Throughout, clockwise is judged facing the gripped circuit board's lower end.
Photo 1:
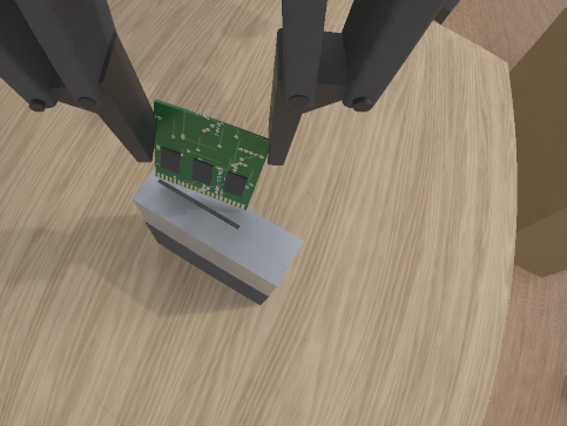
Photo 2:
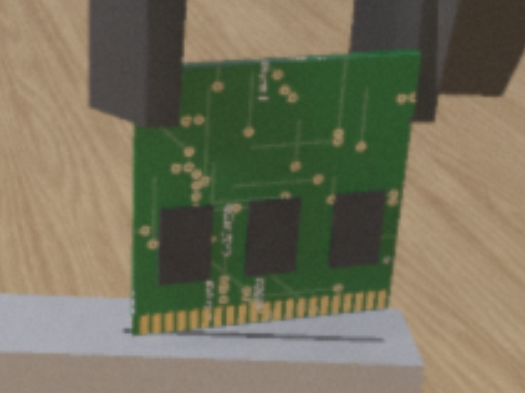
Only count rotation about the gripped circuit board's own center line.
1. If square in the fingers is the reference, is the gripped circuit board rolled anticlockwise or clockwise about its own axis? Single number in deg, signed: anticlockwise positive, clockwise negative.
16
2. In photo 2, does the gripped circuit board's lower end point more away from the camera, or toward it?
away
